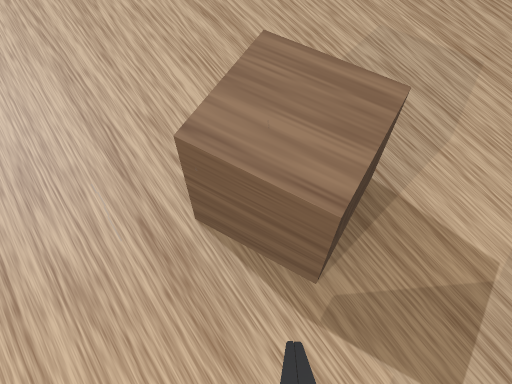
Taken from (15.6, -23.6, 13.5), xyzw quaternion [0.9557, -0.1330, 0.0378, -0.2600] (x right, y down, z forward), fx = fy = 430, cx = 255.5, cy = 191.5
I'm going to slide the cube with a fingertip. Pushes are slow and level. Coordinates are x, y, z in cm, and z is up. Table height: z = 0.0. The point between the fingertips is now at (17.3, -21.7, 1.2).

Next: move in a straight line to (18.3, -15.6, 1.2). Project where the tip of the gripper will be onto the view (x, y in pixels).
(264, 163)

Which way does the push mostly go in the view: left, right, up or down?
up

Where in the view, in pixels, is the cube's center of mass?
(290, 160)

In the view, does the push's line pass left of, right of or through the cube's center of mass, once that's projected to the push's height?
Left of it

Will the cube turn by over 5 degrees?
Yes

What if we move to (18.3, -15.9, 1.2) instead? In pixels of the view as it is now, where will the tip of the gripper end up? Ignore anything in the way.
(267, 169)
